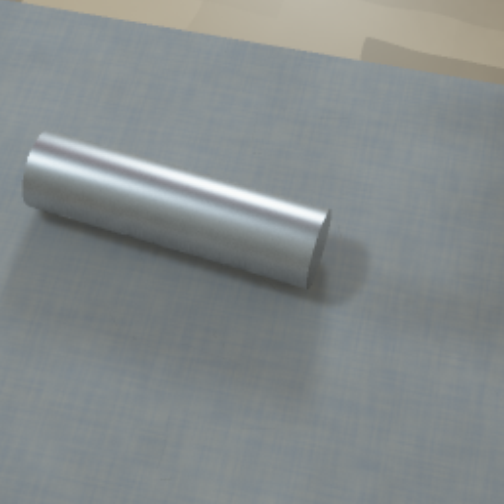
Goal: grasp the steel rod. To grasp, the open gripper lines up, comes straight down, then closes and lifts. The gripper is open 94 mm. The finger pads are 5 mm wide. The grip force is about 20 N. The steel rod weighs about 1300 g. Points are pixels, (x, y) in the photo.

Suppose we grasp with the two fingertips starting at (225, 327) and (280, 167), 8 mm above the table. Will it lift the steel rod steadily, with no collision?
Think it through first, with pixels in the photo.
Way in: clear.
The fingers overlap it by 30 mm from their tips.
Width at the pads: 38 mm
Once gripped, the pads press on it head-on.
Weight: about 1300 g
Center of mass: (176, 207), 39 mm horizontally from the middle of where it's gripped
That's more twist than the pads can resist.
Answer: No.
